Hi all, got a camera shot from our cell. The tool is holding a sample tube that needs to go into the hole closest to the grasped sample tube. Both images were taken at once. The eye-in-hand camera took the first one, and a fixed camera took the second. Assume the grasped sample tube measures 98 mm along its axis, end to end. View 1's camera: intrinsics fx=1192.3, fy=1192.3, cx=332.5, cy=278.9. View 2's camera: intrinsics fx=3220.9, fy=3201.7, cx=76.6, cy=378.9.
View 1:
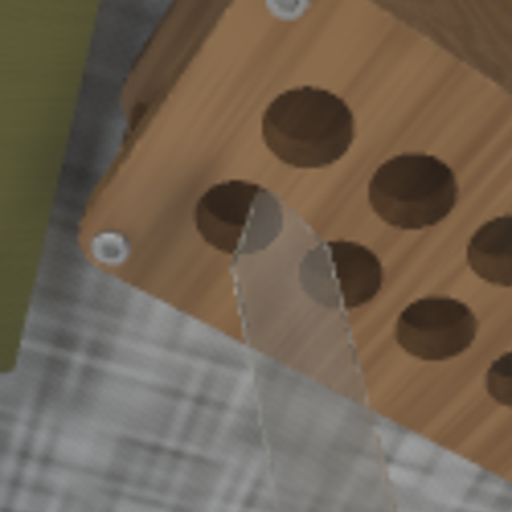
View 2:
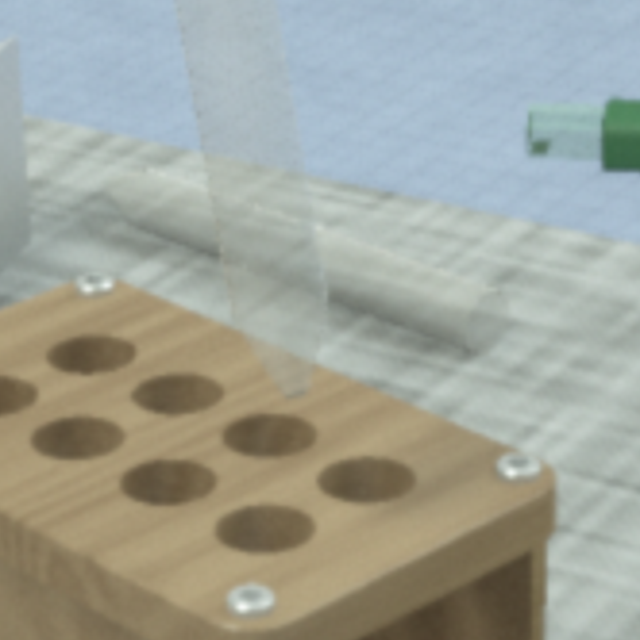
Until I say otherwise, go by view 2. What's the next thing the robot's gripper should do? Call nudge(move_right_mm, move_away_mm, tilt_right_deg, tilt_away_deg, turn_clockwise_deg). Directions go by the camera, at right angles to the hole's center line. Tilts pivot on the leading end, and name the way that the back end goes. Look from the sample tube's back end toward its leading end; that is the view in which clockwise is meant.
nudge(-4.4, 2.5, 8, -16, 0)
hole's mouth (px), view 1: (308, 128)
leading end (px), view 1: (266, 198)
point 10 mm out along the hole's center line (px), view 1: (306, 165)
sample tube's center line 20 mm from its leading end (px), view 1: (294, 321)
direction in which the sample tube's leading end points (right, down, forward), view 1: [-0.20, -0.76, 0.62]
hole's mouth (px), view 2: (264, 528)
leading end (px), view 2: (295, 394)
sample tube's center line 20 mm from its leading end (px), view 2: (267, 239)
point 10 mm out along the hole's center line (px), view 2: (262, 460)
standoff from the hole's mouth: 20.5 mm
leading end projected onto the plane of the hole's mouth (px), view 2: (299, 537)
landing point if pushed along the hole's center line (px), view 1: (273, 119)
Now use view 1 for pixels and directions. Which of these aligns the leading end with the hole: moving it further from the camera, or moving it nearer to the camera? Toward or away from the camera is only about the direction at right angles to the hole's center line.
further
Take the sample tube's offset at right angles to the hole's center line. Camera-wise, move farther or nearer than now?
Farther
